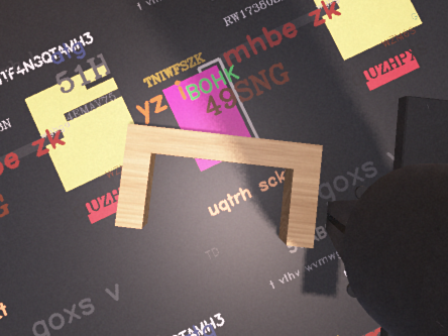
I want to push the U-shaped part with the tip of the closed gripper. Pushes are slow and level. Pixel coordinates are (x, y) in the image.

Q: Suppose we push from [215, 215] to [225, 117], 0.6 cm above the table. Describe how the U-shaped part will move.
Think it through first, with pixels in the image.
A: In the image, it goes mostly up.
The center of mass is at [220, 169].
The push's line passes through the center of mass.
Pushing up, through the center of mass, slides it with almost no turn.
Answer: It slides along with almost no turn.
